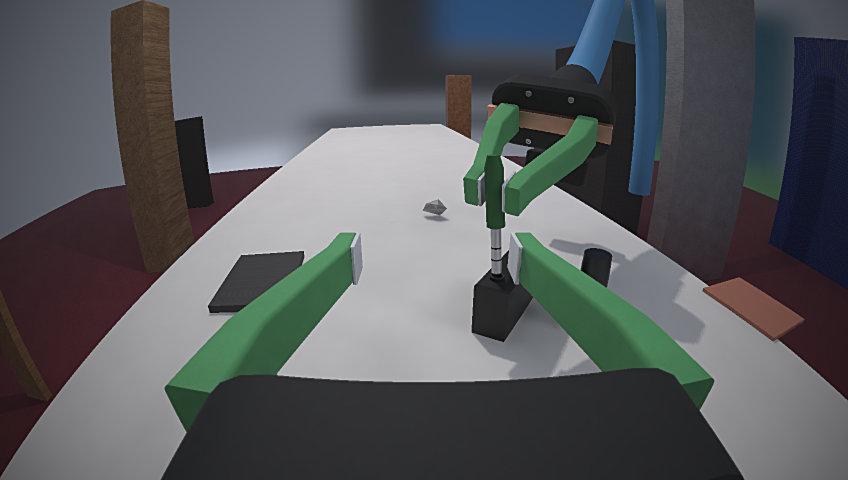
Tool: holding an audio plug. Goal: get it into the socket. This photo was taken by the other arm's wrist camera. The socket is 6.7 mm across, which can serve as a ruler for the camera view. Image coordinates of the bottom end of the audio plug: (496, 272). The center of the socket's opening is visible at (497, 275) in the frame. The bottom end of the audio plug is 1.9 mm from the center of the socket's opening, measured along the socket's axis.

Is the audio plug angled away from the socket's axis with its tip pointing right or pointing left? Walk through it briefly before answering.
Tip at (496, 272)
50 mm back along its center line: (494, 192)
If it were straight, that would be at (501, 193)
The difference has a component of 6.6 px left
At about 1.76 px/mm, that's 6.6 / 1.76 = 3.8 mm
Its top leans asin(3.8 / 50) = 4° that way, so its tip points right
=> right
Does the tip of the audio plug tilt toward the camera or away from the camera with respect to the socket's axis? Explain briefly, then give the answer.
If it were straight, the audio plug would be seen about 63° from end-on
It's seen about 65° from end-on
Its top leans 65 - 63 = 2° away from the camera, so its tip points toward the camera
=> toward
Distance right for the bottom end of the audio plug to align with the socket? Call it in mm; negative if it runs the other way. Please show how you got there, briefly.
Tip at (496, 272), socket at (497, 275)
Gap along the axis ≈ 1.9 mm
Pushed straight in, it lands at (496, 275)
Its miss has a component of 1.0 px left
Scale that way ≈ 1.62 px/mm
Offset = 1.0 / 1.62 = 0.6 mm
=> 0.6
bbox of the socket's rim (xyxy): [492, 273, 502, 278]
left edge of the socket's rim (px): (492, 275)
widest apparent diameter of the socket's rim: 11 px
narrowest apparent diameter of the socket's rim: 5 px
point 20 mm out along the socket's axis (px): (499, 245)
